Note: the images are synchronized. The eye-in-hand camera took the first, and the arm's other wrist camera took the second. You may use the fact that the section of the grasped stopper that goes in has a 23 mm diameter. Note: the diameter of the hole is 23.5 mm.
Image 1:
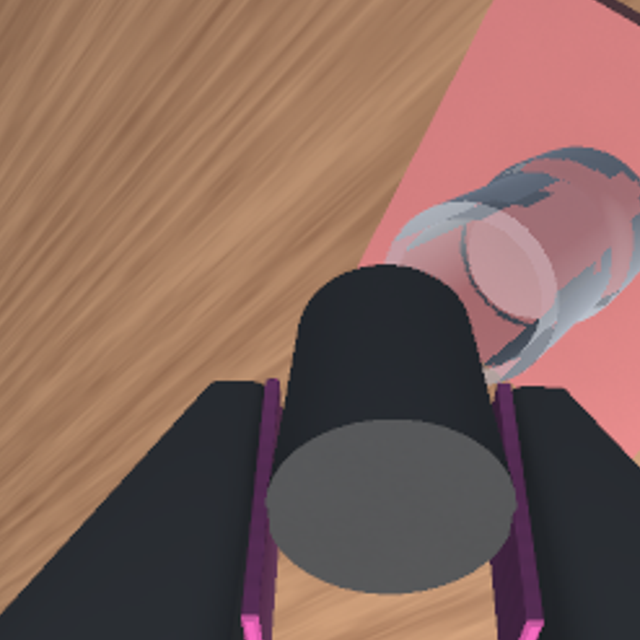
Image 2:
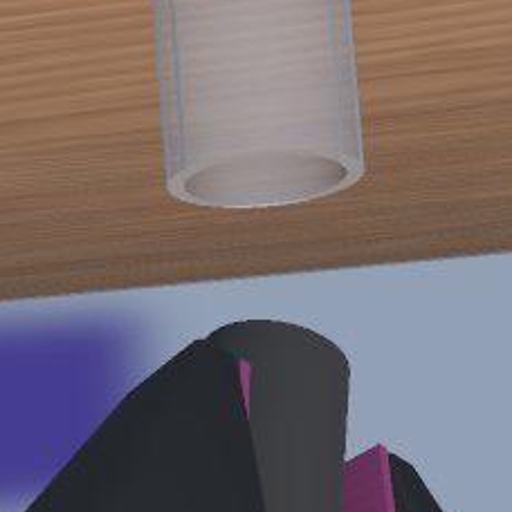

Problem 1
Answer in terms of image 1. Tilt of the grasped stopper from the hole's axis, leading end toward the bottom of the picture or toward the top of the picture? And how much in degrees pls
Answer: Up, 16°
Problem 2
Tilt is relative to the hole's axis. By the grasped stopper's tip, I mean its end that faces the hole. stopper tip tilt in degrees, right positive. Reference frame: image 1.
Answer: -28
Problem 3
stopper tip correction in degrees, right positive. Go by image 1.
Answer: 28
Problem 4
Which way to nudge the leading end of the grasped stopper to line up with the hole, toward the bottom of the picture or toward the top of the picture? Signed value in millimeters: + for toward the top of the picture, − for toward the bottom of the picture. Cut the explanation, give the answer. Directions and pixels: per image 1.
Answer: -1.3
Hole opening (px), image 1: [465, 296]
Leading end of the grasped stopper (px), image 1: [384, 339]
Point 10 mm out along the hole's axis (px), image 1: [438, 313]
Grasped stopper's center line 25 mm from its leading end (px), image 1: [389, 483]
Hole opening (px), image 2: [265, 181]
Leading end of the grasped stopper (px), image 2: [274, 364]
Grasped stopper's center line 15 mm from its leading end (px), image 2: [258, 457]
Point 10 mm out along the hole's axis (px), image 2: [271, 249]
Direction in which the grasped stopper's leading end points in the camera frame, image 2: [0.16, -0.84, 0.52]
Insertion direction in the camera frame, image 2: [-0.08, -1.00, 0.04]
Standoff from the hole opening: 26.6 mm
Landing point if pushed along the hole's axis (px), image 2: [259, 184]
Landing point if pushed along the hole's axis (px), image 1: [467, 287]
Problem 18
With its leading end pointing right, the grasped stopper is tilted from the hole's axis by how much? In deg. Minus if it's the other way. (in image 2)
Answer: 12
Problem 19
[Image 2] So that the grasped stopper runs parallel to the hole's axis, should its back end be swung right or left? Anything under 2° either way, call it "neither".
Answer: Right
